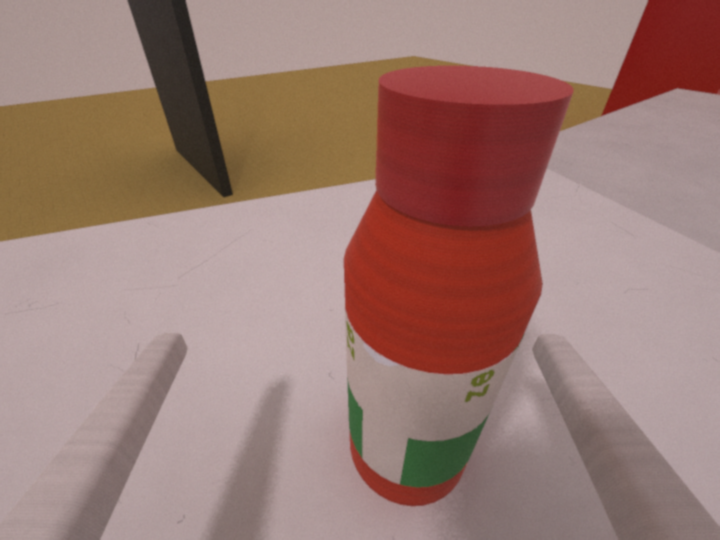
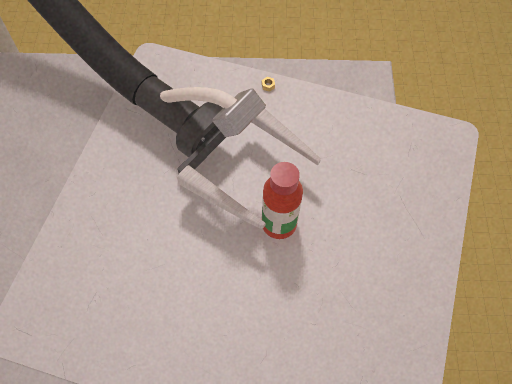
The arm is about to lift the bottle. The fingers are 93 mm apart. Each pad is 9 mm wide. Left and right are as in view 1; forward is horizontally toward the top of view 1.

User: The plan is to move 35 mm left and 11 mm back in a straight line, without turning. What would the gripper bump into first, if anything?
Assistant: The bottle
